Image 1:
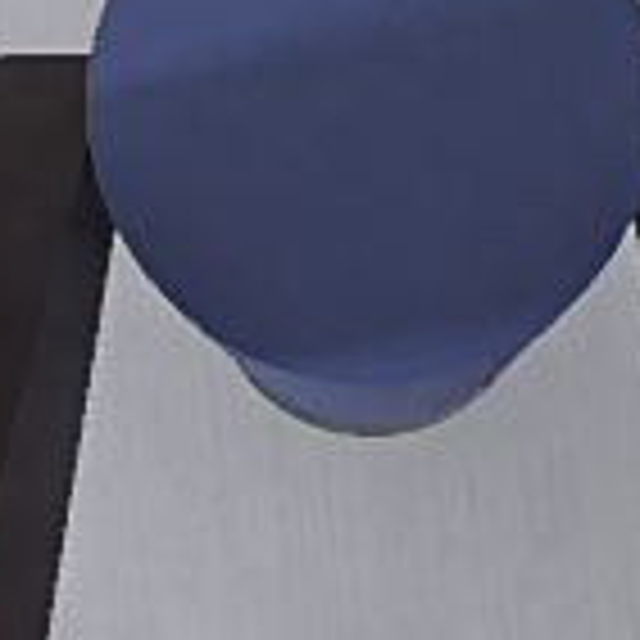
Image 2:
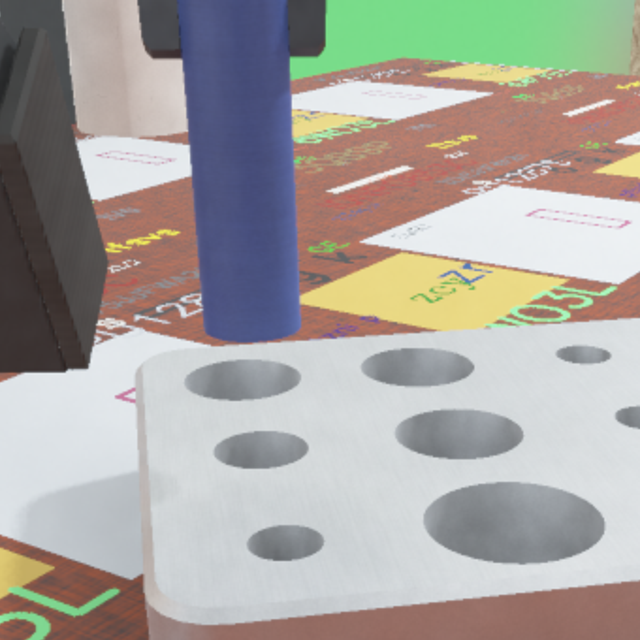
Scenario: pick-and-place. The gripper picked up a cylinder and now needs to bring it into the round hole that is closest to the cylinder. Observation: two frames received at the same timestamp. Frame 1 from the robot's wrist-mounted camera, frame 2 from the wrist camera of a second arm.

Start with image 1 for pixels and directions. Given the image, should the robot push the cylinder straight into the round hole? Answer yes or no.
Yes. It's lined up and straight, so push it straight in.
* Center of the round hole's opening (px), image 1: (372, 276)
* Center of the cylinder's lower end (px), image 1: (374, 244)
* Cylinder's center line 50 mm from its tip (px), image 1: (372, 136)
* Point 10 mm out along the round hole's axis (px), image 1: (371, 264)
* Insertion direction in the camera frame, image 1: [0.00, 0.12, 0.99]
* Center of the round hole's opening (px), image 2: (261, 449)
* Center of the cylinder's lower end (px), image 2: (252, 326)
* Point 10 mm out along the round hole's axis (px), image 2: (258, 401)
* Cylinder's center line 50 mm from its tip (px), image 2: (234, 38)
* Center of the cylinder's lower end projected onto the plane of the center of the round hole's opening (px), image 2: (260, 449)
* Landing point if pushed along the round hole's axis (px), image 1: (375, 276)
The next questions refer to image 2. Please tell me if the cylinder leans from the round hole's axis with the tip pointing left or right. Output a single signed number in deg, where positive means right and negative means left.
0
